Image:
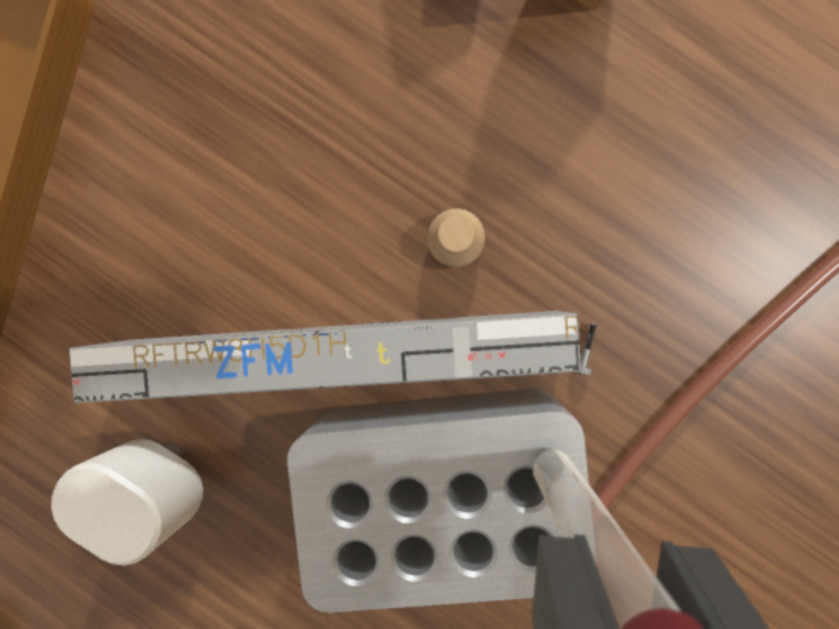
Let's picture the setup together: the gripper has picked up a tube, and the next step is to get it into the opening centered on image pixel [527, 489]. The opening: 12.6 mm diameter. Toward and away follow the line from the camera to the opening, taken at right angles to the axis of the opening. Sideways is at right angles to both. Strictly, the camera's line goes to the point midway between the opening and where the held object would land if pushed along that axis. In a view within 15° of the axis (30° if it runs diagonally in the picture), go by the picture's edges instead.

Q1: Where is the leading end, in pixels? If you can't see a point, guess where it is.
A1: [552, 468]
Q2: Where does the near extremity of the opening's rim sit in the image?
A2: [518, 471]
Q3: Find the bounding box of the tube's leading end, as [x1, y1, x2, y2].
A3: [534, 450, 570, 485]
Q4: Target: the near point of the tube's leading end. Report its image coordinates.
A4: [544, 452]
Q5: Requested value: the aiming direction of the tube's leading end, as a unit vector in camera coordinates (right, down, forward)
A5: [0.06, -0.03, 1.00]
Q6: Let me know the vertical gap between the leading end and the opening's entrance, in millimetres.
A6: 2.4 mm
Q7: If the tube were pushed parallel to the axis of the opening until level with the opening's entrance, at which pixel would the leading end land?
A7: [551, 465]
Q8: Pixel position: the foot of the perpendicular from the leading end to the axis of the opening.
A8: [528, 492]
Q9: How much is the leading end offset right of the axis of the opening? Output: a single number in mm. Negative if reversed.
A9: 9.6
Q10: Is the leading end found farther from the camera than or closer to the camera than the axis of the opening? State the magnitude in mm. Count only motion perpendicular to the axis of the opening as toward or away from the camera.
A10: closer, 3.6 mm
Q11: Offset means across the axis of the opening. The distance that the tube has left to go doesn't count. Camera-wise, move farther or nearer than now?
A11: Farther
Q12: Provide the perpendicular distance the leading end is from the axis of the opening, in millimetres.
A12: 10.3 mm
